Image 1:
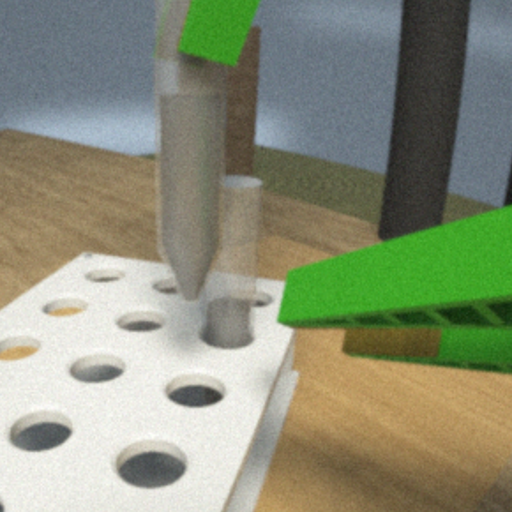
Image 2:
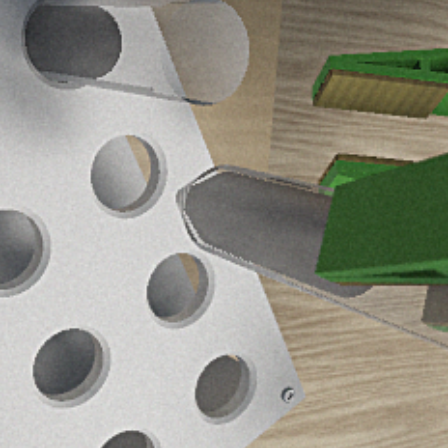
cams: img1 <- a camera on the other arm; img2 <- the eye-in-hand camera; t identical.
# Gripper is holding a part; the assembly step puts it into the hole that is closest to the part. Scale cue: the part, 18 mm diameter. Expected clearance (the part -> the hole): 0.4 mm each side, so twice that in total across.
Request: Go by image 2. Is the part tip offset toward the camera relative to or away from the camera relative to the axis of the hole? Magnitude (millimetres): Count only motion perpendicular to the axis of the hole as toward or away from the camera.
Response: toward, 1.7 mm
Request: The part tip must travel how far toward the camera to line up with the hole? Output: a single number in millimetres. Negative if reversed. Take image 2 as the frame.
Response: -1.7
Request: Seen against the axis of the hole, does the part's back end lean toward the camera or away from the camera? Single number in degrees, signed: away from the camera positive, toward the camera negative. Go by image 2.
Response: -4
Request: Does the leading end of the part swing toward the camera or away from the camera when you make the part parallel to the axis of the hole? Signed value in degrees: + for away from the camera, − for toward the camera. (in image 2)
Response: -4
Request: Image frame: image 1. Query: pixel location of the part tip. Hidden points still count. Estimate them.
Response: [191, 301]
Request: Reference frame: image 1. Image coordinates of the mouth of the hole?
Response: [195, 386]
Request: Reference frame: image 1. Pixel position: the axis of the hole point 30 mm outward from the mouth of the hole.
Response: [196, 297]
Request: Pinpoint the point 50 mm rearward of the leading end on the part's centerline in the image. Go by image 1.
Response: [190, 119]
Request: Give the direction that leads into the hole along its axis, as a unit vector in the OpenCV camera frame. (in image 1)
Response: [-0.04, 0.88, 0.47]
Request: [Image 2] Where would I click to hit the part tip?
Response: [184, 197]
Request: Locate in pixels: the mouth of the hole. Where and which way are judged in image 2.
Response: [128, 174]
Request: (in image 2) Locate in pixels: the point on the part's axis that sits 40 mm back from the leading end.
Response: [293, 232]
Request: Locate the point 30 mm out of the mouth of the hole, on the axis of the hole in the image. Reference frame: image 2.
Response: [196, 196]
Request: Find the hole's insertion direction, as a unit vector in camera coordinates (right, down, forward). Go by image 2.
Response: [-0.57, -0.24, 0.79]
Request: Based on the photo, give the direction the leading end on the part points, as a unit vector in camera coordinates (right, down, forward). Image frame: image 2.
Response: [-0.52, -0.21, 0.83]
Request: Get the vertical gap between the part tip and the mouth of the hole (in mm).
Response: 28.4 mm
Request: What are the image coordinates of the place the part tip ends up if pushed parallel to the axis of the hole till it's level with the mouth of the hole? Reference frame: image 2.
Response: [121, 176]
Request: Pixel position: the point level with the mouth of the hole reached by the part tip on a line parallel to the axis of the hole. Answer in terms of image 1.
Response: [190, 384]
